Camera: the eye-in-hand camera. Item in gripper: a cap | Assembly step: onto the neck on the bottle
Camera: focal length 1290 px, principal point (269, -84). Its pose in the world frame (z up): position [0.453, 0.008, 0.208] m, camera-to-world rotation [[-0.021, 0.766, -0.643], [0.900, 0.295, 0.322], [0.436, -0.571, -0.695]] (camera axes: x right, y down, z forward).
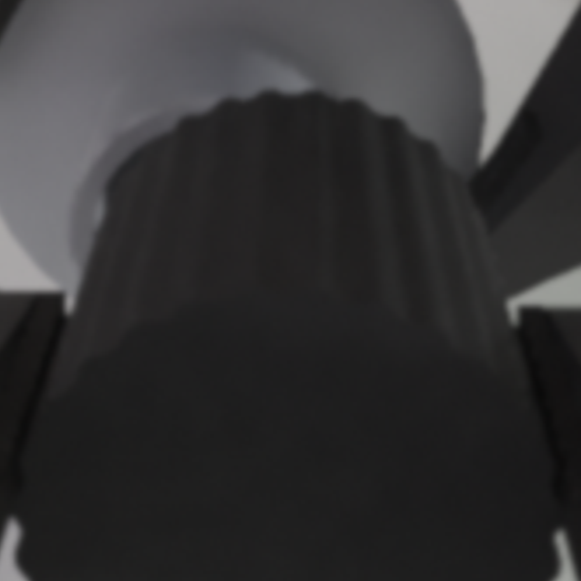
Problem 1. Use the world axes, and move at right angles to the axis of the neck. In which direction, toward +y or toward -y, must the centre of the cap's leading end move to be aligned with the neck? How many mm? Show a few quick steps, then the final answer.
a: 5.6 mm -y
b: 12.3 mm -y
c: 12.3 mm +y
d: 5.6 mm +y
Move to the right ≈ -6.2 mm, along [0.02, 0.91, 0.41]
Move further from the camera ≈ 0.1 mm, along [0.60, 0.32, -0.74]
y: -6.2 × 0.91 + 0.1 × 0.32 = -5.6 mm
Answer: a
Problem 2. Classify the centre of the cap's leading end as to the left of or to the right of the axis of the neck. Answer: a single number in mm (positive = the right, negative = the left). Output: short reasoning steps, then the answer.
Leading end at (291, 274), neck at (214, 237)
Gap along the axis ≈ 5.6 mm
Pushed straight on, it lands at (291, 239)
Its miss has a component of 76.9 px to the right
Scale that way ≈ 12.36 px/mm
Offset = 76.9 / 12.36 = 6.2 mm
Answer: 6.2
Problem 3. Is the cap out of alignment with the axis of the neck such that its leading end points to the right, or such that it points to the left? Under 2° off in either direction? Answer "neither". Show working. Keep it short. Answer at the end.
Leading end at (291, 274)
20 mm back along its center line: (288, 436)
If it were straight, that would be at (293, 436)
The difference has a component of 5.5 px to the left
At about 16.24 px/mm, that's 5.5 / 16.24 = 0.3 mm
Its back end leans asin(0.3 / 20) = 1° that way, so its leading end points to the right
Answer: neither
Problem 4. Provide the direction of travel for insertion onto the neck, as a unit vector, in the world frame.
[-0.80, 0.26, -0.54]
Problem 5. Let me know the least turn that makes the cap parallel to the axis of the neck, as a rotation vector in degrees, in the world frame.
[-1, 0, 1]
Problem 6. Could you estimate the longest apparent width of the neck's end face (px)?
284
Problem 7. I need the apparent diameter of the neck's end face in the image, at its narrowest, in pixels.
258
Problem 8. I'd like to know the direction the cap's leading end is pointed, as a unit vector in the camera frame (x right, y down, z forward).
[0.03, -0.23, 0.97]
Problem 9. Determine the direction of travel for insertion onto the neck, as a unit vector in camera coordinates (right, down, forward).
[0.01, -0.23, 0.97]
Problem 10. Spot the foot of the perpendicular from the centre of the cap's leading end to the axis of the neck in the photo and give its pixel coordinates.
(210, 271)
